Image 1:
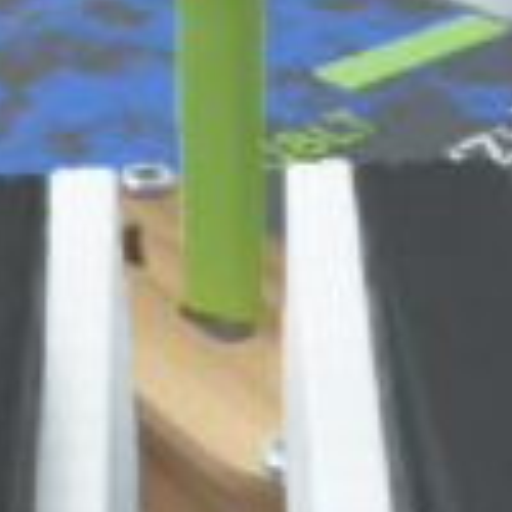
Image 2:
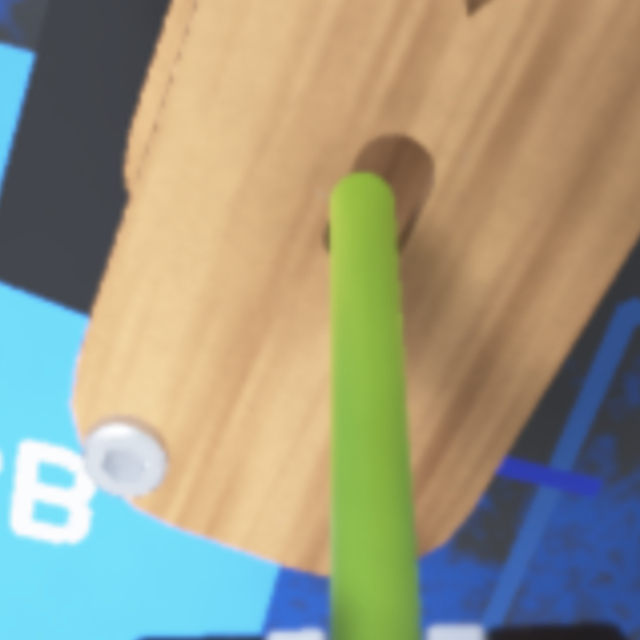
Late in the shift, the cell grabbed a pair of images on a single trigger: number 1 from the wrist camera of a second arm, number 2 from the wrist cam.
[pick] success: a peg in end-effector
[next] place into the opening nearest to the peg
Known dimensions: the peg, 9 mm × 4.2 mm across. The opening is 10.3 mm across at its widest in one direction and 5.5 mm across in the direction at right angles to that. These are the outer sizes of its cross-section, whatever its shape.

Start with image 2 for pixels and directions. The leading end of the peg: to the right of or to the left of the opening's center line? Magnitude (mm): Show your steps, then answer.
Tip at (363, 237), opening at (379, 207)
Gap along the axis ≈ 1.9 mm
Pushed straight in, it lands at (363, 223)
Its miss has a component of 14.7 px to the left
Scale that way ≈ 14.95 px/mm
Offset = 14.7 / 14.95 = 1.0 mm
Final answer: Left, 1.0 mm
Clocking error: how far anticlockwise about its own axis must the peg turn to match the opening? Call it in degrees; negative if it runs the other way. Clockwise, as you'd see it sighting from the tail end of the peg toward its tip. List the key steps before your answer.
Across its tip, its midline runs from (340, 238) to (386, 237)
Matched to the opening, that would run from (341, 228) to (384, 246)
So it's rolled about 25° anticlockwise
Final answer: -25
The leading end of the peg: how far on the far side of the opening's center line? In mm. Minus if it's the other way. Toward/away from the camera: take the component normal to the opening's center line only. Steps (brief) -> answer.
Image 2: tip at (363, 237), opening at (379, 207)
Image 1: tip at (221, 311), opening at (216, 319)
Let g be the gap along the axis, d the offset away from image 2's camera, and s the offset to the right in image 2
s ≈ -1.0 mm
In image 2 it looks 1.9 mm out along the axis: 0.47 g + 0.88 d + 0.01 s = 1.9
In image 1 it looks 0.9 mm out along the axis: 0.87 g - 0.26 d + 0.43 s = 0.9
Solving: g = 1.9 mm, d = 1.2 mm
Final answer: +1.2
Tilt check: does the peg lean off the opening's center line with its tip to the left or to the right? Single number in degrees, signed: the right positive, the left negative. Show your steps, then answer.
Tip at (363, 237)
30 mm back along its center line: (371, 489)
If it were straight, that would be at (351, 526)
The difference has a component of 18.5 px to the right
At about 18.51 px/mm, that's 18.5 / 18.51 = 1.0 mm
Its tail end leans asin(1.0 / 30) = 2° that way, so its tip points to the left
Final answer: -2
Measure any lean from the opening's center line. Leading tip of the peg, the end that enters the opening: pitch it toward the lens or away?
Toward the lens
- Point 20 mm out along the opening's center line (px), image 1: (225, 145)
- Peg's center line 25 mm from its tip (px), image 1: (220, 79)
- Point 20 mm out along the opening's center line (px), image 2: (373, 382)
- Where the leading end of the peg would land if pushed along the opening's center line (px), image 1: (221, 326)
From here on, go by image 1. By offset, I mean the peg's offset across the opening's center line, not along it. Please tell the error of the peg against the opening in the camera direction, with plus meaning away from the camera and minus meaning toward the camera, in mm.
-1.4 mm
